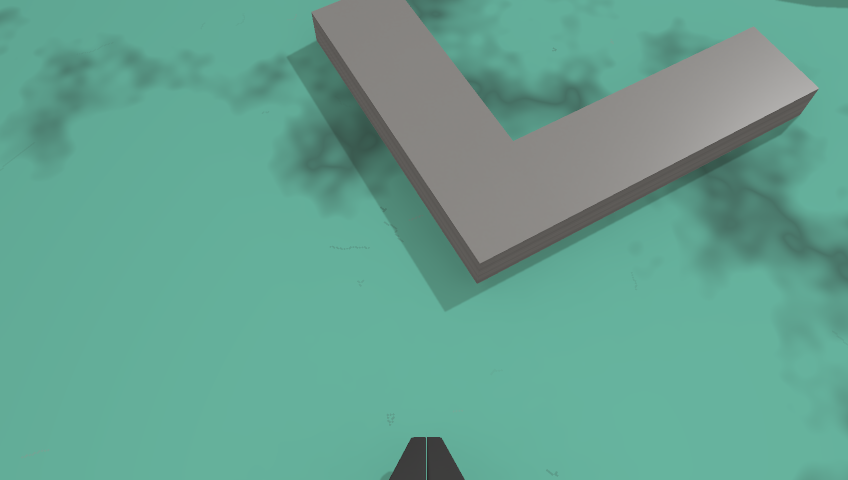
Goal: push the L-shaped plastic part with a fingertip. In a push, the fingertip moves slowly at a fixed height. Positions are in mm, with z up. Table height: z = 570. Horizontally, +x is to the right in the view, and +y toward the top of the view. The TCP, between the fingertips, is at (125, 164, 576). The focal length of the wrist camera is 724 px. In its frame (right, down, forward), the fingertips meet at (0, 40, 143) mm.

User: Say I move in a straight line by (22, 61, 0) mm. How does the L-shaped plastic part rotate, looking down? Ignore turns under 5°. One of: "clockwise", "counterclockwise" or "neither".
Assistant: neither
